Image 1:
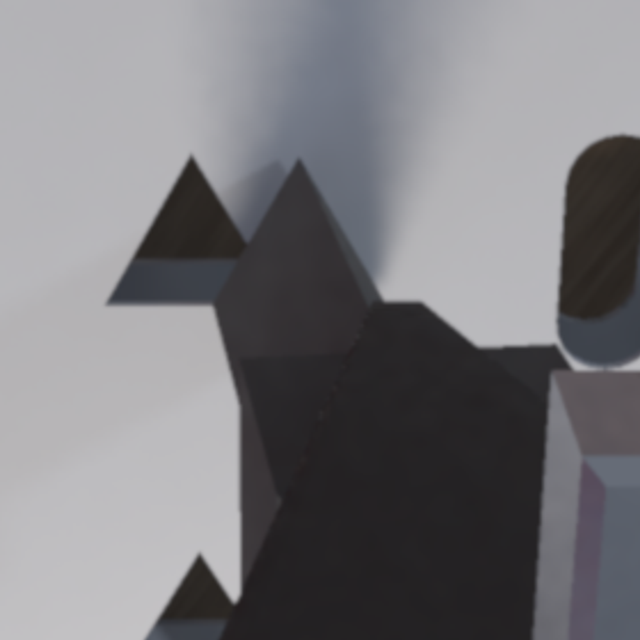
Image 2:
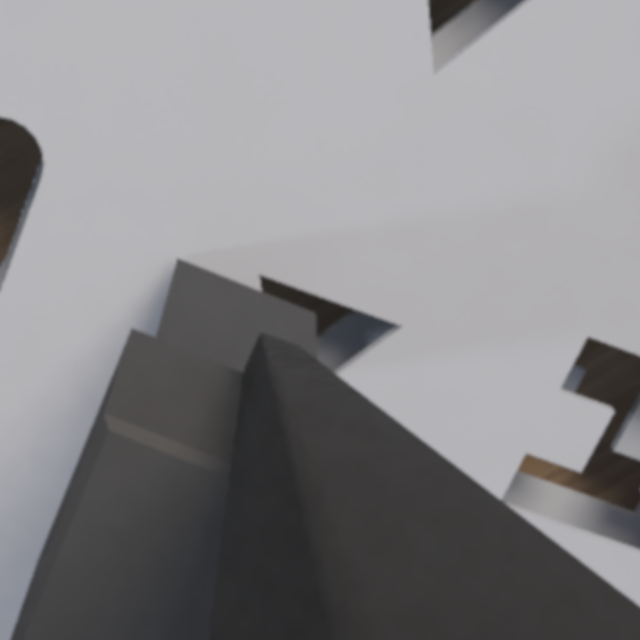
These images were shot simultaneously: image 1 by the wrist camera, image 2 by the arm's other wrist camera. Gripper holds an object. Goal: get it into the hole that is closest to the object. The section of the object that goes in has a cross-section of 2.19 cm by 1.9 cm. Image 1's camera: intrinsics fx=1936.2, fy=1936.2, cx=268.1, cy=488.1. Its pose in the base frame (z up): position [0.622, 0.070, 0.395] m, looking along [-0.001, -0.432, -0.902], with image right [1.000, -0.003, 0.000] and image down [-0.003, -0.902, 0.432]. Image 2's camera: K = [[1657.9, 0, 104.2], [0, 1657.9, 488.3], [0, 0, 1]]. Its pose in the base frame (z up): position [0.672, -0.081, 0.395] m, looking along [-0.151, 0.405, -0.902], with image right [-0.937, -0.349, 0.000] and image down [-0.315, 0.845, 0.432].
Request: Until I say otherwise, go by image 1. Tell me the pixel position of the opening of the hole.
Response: (193, 256)
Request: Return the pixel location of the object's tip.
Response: (298, 253)
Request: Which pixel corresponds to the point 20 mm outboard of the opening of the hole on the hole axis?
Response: (187, 311)
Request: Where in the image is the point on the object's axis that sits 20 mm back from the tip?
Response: (321, 312)
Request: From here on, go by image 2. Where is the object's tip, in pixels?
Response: (230, 323)
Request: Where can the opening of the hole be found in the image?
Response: (313, 340)
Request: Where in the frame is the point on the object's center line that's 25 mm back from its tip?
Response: (223, 376)
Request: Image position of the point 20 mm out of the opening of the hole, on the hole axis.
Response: (329, 390)
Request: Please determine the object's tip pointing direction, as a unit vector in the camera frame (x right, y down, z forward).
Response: [0.11, -0.37, 0.92]
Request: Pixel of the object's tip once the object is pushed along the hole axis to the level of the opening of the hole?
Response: (228, 317)
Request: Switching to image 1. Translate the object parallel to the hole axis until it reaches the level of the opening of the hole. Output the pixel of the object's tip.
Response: (297, 247)
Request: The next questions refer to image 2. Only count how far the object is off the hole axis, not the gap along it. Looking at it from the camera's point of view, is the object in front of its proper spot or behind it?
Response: front
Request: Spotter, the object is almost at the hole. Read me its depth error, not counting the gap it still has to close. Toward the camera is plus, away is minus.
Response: +7.0 mm
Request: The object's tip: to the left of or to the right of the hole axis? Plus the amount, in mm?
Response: 11.3 mm left
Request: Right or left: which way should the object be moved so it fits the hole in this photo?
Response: right
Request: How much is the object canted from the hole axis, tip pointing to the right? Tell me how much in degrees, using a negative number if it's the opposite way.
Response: +5
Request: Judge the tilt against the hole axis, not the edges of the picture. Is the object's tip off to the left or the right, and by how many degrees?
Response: The right, 5°
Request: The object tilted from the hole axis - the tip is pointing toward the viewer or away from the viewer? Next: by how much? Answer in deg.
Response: 5° away
